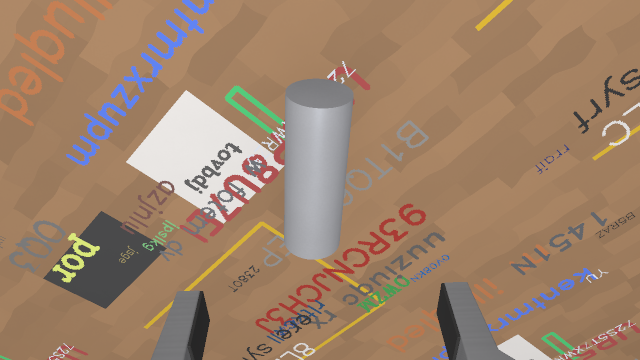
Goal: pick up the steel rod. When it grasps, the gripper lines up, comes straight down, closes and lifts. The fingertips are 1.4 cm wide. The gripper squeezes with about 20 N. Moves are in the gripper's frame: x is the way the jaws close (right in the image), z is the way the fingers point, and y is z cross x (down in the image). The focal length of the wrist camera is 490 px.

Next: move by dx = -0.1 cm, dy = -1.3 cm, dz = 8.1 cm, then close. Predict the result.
It's held firmly, and lifts cleanly.

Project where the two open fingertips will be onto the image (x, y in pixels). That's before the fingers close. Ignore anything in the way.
(230, 137) and (397, 132)

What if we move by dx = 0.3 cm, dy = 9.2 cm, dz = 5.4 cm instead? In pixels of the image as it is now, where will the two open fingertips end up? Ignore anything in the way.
(259, 343) and (400, 338)

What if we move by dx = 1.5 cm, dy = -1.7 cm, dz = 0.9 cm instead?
(253, 244) and (488, 237)
